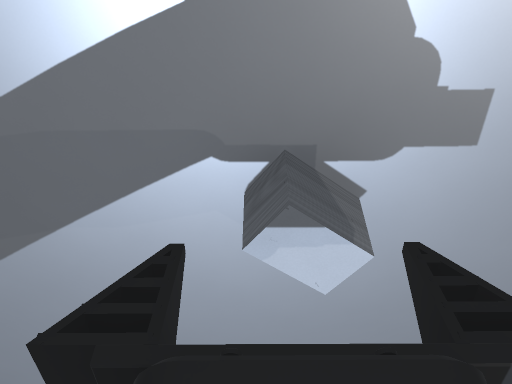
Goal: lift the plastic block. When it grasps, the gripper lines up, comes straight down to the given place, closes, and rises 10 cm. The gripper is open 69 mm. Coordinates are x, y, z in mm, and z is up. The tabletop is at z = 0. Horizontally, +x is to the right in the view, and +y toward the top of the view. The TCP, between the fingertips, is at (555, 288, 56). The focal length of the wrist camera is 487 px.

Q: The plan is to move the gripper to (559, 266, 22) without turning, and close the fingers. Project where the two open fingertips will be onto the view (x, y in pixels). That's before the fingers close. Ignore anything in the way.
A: (209, 228) and (382, 226)

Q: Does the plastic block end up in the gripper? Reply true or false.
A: true

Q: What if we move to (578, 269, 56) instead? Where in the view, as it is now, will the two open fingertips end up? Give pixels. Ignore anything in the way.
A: (257, 288) and (460, 287)

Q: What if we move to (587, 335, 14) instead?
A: (285, 53) and (498, 51)

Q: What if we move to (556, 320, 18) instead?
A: (192, 101) and (397, 99)

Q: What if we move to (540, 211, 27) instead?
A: (175, 322) and (325, 322)

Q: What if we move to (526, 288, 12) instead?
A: (125, 168) and (303, 167)
